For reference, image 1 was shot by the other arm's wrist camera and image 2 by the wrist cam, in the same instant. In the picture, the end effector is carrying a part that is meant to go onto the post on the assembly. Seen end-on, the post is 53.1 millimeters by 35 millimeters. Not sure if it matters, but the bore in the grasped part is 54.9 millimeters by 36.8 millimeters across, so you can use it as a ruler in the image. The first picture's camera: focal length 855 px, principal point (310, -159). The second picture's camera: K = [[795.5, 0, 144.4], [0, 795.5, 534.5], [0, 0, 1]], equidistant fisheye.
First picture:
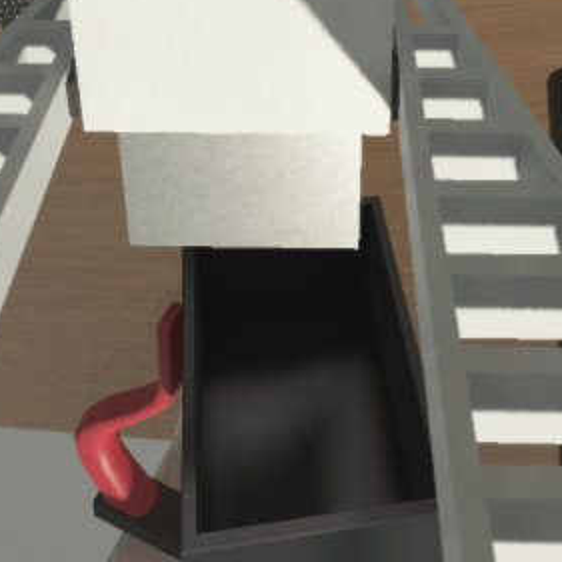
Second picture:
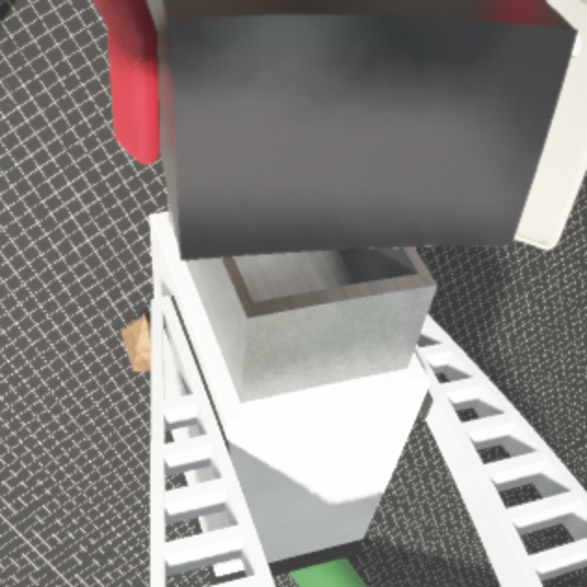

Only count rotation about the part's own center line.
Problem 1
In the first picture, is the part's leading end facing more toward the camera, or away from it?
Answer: Toward

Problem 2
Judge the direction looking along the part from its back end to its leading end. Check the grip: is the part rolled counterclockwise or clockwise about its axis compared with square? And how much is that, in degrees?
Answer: 30 deg clockwise
